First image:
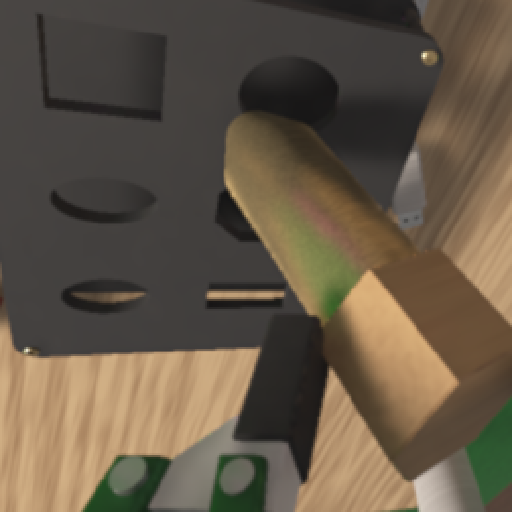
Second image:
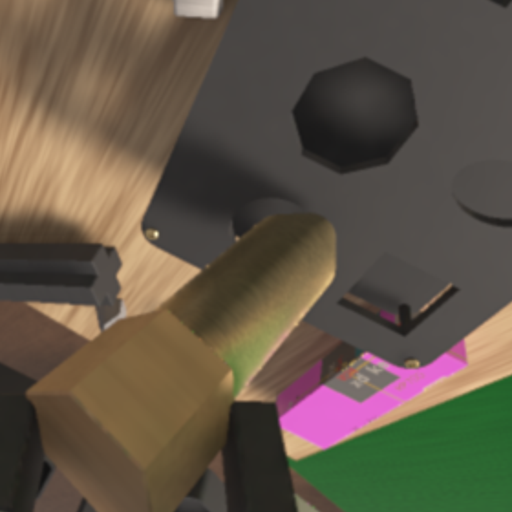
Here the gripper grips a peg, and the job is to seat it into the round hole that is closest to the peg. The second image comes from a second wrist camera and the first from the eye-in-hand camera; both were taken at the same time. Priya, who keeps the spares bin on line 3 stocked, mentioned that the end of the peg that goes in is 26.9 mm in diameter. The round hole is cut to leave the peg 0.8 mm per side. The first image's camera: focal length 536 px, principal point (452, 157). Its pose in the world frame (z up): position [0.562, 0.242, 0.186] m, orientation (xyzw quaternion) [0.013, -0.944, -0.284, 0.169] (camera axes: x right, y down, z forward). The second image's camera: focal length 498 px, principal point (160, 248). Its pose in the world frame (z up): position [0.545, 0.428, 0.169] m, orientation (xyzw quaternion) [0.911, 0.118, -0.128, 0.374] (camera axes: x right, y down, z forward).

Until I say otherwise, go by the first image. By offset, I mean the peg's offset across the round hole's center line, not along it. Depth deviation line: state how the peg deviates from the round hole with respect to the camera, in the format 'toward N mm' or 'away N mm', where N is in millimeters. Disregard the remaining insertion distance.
away 8.3 mm
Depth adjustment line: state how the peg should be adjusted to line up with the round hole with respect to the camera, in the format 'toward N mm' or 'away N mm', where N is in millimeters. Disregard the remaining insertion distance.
toward 8.3 mm
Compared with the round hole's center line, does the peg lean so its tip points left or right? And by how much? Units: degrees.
22° left
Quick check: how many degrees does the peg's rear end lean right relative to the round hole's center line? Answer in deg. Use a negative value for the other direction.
22
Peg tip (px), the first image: (251, 132)
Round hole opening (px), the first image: (291, 99)
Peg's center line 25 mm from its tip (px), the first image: (289, 181)
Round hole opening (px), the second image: (271, 235)
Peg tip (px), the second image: (313, 233)
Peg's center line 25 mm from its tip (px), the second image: (276, 270)
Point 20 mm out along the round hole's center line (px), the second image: (264, 272)
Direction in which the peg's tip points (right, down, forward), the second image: [0.62, -0.44, 0.65]
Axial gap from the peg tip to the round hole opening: 4.1 mm
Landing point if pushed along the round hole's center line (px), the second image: (314, 225)
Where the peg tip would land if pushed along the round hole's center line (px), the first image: (251, 123)
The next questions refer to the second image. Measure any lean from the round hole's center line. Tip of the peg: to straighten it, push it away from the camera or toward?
Toward
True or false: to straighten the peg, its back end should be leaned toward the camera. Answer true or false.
false
